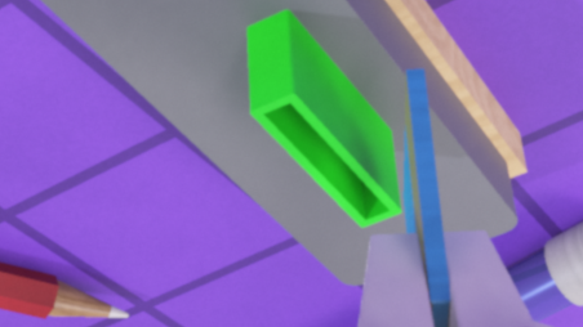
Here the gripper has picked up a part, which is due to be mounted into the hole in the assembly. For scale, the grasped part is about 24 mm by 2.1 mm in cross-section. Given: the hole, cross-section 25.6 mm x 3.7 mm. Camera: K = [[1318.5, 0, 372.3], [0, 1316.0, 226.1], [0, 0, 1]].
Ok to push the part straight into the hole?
No. Roll the part 28° counterclockwise, as seen from its back end. Move the part 11 mm left and 4 mm away from the camera. Then push it straight in.

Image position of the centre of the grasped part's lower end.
(413, 135)

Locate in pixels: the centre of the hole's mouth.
(330, 165)

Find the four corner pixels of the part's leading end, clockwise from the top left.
(405, 68), (424, 67), (419, 195), (403, 196)

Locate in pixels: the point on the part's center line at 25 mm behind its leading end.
(431, 308)

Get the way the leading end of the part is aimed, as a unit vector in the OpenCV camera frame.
[-0.06, -0.80, 0.59]

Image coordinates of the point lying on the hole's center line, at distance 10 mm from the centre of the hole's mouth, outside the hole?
(335, 230)

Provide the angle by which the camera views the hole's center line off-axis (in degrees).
51°

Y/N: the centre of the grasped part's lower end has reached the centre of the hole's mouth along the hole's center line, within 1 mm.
Yes

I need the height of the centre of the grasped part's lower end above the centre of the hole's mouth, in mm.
0 mm

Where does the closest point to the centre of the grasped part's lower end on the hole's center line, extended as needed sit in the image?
(330, 166)

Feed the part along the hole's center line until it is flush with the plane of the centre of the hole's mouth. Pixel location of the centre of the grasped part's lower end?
(412, 134)
